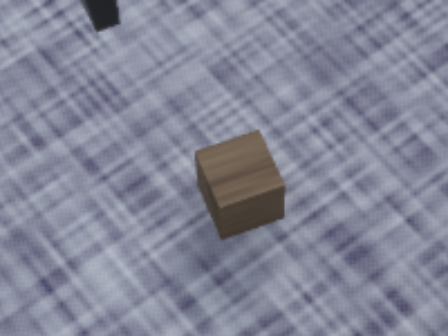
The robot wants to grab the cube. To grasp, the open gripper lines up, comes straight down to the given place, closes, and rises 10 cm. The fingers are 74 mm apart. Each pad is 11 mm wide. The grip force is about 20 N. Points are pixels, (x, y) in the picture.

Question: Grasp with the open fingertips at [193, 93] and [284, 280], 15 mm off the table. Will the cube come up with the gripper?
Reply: Yes.
